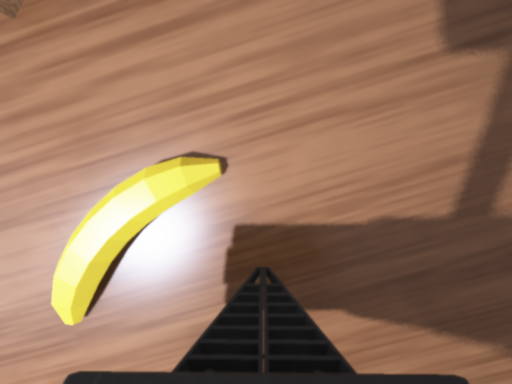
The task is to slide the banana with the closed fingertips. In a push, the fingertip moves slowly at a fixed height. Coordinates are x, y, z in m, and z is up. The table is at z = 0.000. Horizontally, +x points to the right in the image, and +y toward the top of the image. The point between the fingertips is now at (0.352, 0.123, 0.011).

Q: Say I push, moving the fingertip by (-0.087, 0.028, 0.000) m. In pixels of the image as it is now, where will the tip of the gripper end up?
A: (106, 221)

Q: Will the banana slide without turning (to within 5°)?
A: No.

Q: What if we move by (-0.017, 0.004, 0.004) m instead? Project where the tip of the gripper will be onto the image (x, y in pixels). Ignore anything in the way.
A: (232, 266)

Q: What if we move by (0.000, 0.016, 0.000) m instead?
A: (263, 244)
